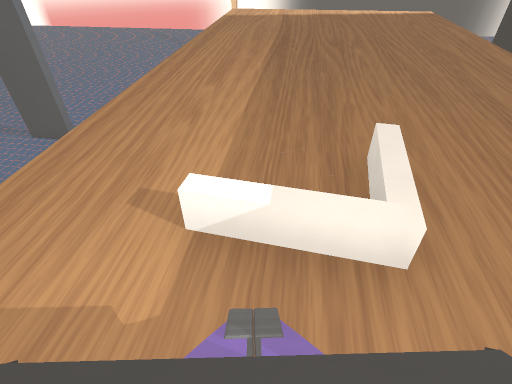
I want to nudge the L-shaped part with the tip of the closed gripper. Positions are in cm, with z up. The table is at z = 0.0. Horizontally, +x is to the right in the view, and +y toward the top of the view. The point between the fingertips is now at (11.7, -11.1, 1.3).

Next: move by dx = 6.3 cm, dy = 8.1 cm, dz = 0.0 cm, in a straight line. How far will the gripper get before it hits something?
About 5.3 cm

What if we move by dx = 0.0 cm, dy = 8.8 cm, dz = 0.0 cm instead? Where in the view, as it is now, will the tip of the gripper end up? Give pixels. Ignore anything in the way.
(254, 187)

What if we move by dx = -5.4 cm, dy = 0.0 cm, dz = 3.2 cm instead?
(97, 269)

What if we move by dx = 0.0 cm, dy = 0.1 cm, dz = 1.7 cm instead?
(253, 291)

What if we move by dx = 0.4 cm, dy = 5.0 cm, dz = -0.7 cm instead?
(260, 238)

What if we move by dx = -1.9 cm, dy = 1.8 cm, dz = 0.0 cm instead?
(212, 280)
